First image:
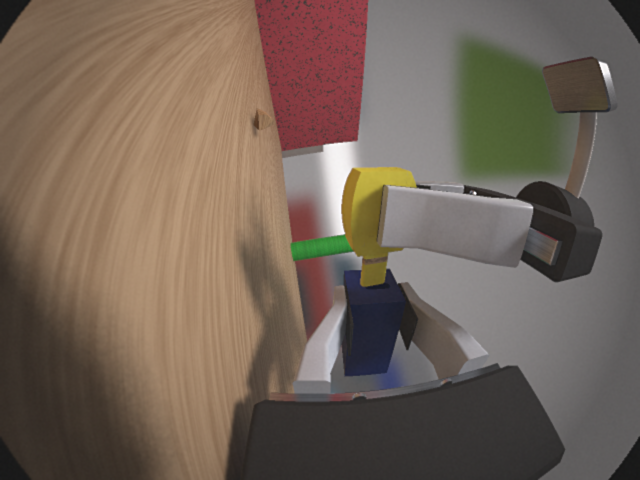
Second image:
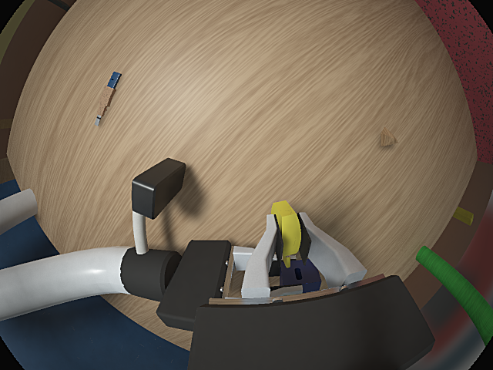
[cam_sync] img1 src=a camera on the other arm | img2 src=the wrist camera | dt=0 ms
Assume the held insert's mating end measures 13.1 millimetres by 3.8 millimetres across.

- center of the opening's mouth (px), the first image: (377, 286)
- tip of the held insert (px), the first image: (372, 283)
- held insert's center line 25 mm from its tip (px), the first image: (377, 239)
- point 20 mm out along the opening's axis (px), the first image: (381, 255)
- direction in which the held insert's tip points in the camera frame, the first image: [0.03, 0.89, 0.45]
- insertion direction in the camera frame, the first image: [0.03, 0.91, 0.40]
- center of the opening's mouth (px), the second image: (298, 273)
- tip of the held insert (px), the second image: (286, 262)
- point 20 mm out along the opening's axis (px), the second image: (300, 258)
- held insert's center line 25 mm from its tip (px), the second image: (285, 242)
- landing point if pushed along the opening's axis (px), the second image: (286, 270)
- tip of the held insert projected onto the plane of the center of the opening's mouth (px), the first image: (370, 298)
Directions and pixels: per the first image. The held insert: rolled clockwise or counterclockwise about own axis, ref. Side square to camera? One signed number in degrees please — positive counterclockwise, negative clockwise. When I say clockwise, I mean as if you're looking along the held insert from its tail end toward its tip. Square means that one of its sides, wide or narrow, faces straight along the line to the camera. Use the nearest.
+26.0
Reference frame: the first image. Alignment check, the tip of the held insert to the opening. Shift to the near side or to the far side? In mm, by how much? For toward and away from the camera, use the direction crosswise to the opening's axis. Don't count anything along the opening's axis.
12 mm to the far side
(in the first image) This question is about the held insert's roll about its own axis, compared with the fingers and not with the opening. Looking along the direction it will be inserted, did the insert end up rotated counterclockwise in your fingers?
Yes
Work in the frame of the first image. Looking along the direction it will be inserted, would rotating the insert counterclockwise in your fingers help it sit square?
No
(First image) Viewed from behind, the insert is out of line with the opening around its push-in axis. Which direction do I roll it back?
Clockwise
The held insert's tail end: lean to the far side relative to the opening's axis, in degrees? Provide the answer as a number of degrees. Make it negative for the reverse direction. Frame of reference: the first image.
-2.9
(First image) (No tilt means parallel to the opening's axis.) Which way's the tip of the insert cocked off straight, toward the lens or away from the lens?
Away
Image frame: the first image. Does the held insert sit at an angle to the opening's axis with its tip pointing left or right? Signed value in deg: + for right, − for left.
-0.7
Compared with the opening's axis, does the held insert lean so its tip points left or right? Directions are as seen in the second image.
right
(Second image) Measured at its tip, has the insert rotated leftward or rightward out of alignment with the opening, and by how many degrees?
Rightward, 2.9°
